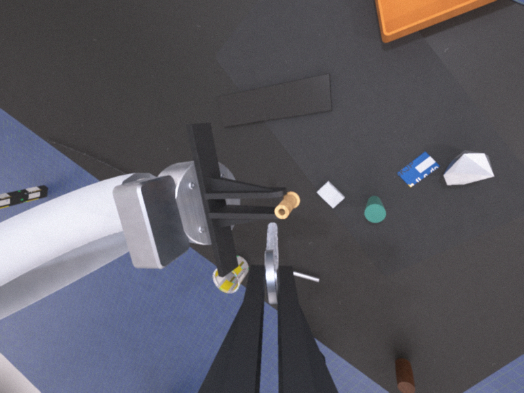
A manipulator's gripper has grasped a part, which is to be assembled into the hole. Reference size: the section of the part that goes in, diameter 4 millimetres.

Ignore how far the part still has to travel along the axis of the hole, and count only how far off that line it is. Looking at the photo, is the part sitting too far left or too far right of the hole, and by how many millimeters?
Too far right, 6.3 mm
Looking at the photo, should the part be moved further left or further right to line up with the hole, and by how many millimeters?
Further left, 6.3 mm
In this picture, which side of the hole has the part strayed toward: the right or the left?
It has strayed toward the right.
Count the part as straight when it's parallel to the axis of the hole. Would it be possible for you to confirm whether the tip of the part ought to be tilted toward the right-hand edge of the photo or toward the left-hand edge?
It ought to be tilted toward the right-hand edge.
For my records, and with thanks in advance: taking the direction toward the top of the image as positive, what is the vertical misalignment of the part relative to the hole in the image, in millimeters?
+7.8 mm
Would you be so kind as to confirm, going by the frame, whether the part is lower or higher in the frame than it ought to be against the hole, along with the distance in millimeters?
Higher, 7.8 mm
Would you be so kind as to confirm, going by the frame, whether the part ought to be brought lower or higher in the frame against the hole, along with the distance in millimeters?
Lower, 7.8 mm
